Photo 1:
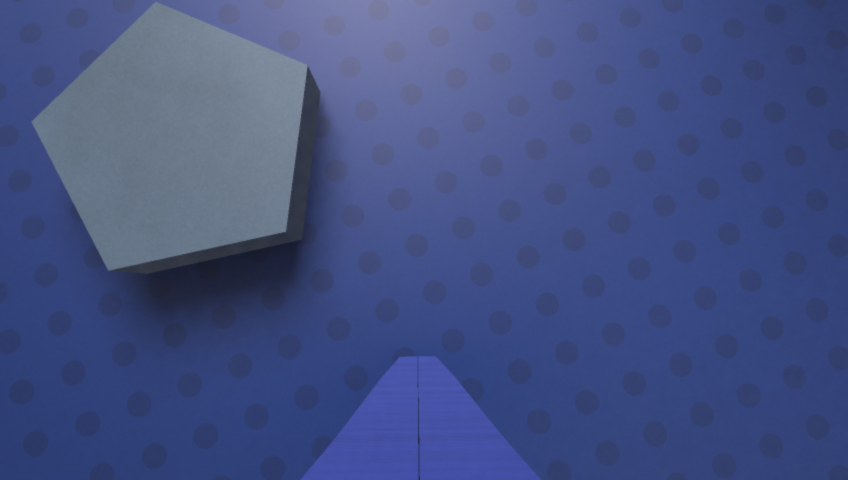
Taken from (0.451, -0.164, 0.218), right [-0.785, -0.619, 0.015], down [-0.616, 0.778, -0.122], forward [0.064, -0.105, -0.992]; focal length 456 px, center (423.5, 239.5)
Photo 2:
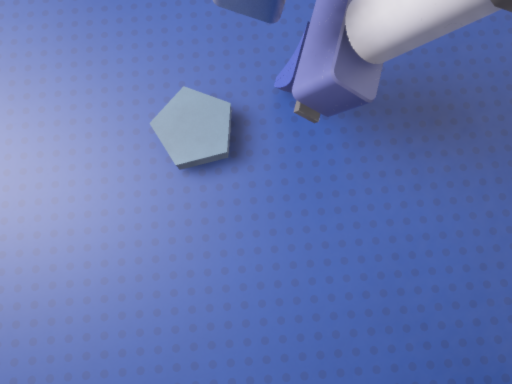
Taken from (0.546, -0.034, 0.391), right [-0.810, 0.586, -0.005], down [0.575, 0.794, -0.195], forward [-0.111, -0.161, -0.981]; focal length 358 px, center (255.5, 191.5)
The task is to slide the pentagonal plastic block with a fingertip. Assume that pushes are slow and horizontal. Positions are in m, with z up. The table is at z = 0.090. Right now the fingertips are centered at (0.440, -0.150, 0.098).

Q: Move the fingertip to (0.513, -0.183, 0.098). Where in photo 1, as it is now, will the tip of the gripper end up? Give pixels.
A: (279, 99)

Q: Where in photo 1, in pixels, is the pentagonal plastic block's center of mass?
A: (193, 145)

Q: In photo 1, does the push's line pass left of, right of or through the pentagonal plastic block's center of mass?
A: Right of it

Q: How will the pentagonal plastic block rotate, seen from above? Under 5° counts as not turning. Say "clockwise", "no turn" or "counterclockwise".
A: counterclockwise

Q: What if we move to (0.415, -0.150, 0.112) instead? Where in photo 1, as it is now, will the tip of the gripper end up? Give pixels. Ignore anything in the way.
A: (505, 445)
